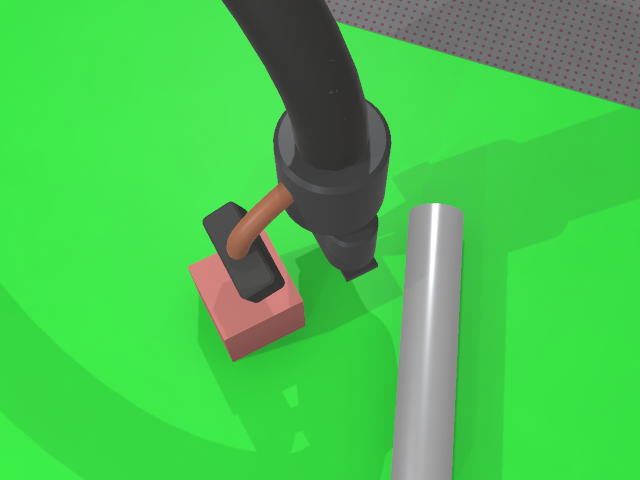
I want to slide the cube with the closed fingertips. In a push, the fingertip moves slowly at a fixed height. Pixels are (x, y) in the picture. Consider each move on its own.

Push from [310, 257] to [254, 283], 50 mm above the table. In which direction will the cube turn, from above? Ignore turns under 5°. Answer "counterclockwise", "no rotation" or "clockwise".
no rotation

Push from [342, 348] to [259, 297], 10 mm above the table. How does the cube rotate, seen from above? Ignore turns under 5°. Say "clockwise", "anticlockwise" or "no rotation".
anticlockwise

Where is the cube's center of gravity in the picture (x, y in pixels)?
[248, 297]

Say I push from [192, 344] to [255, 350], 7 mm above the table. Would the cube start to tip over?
No.

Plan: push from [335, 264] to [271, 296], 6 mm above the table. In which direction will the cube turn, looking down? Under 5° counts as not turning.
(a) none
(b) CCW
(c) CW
a

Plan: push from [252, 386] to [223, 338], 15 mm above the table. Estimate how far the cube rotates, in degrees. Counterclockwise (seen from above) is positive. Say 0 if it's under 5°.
-29

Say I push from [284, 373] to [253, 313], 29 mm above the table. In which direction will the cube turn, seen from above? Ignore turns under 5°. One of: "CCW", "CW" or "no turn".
no turn

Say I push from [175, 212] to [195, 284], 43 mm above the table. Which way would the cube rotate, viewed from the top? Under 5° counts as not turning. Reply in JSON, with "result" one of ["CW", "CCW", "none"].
{"result": "CCW"}

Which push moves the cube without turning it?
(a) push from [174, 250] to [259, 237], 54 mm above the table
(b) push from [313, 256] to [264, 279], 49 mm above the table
(b)
